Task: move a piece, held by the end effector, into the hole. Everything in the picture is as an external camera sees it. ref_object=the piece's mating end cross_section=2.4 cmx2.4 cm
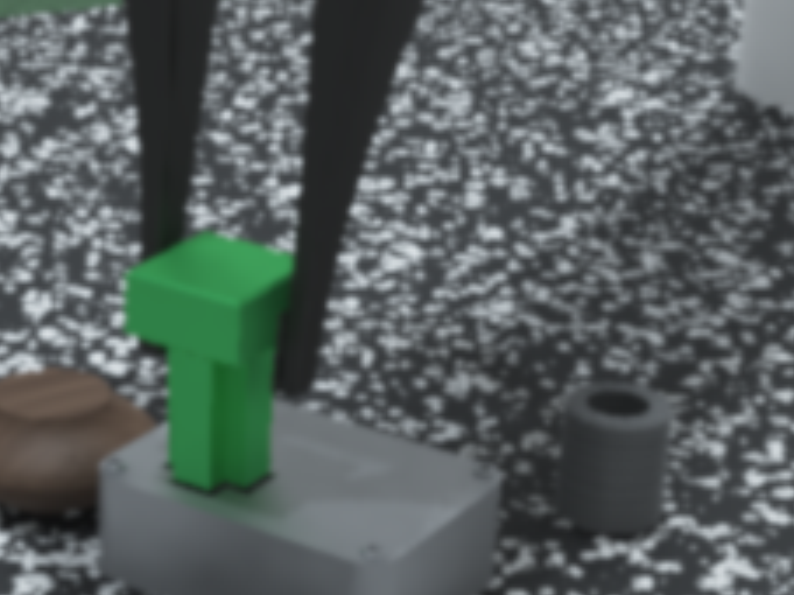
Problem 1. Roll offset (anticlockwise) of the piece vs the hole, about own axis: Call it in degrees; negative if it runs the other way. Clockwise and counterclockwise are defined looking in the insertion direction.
0

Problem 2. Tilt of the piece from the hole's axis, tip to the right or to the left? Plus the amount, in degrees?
0 degrees
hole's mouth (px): [219, 470]
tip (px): [218, 469]
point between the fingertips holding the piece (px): [222, 371]
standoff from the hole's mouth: 0.2 mm
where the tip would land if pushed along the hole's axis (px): [218, 470]
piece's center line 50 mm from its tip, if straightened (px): [222, 285]
